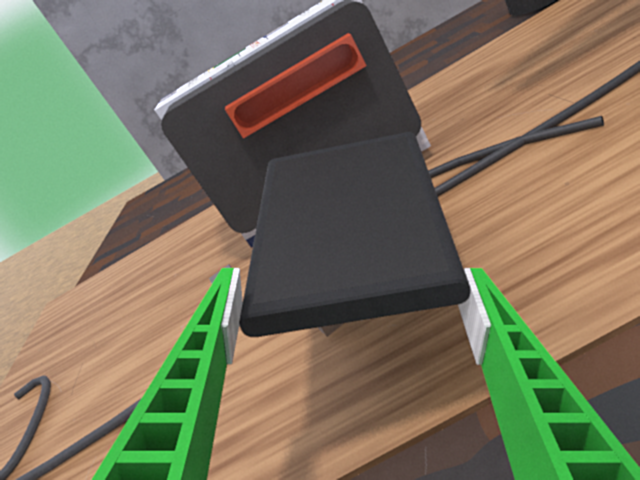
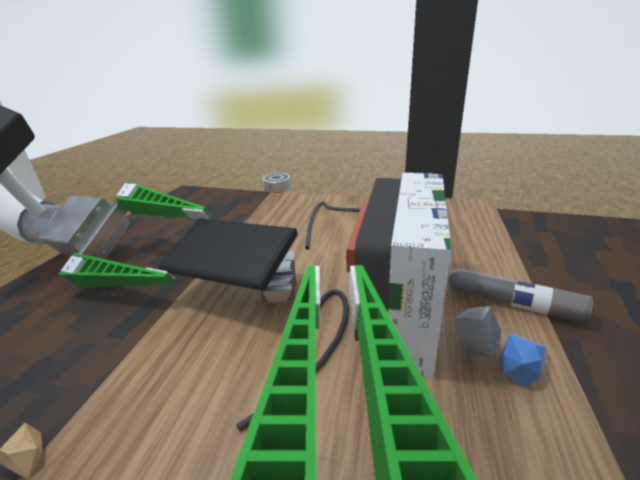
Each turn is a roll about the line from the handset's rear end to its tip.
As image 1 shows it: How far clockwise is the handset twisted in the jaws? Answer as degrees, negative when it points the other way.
-12
